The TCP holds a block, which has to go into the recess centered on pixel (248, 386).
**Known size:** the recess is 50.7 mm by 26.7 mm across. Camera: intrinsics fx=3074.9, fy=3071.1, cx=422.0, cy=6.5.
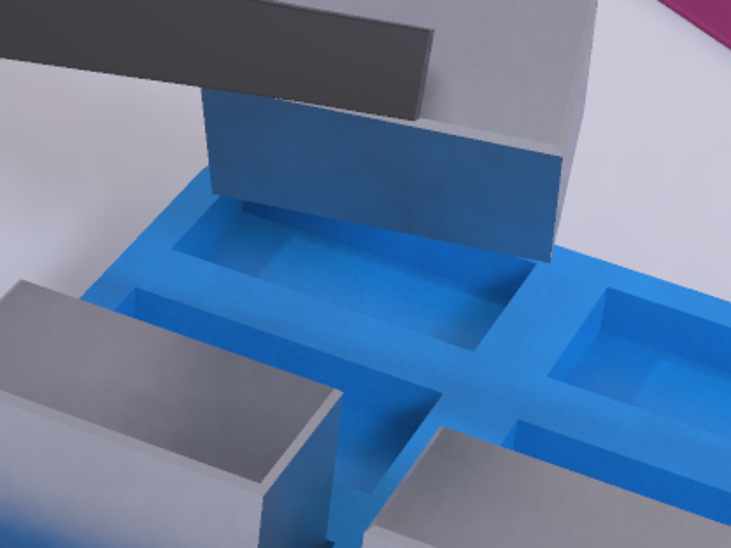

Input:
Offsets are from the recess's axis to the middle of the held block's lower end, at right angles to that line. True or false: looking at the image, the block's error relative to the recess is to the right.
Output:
True
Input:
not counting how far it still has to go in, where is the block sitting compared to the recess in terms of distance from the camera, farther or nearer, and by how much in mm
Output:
farther, 10.0 mm
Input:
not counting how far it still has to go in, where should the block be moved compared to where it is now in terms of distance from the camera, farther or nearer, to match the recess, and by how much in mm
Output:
nearer, 10.0 mm
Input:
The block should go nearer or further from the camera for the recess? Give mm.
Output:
Nearer, 10.0 mm.
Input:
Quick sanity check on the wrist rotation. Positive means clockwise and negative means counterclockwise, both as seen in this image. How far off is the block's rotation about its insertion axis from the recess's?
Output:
-12°
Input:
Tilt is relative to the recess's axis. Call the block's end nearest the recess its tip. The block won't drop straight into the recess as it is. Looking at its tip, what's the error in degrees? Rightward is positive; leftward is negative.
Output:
+4°
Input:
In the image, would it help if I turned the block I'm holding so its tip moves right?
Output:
No
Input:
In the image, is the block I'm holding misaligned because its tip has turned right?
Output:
Yes
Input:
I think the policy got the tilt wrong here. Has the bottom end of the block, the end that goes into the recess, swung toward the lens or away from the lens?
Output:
away
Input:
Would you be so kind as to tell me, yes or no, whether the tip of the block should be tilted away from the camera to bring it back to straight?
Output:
No
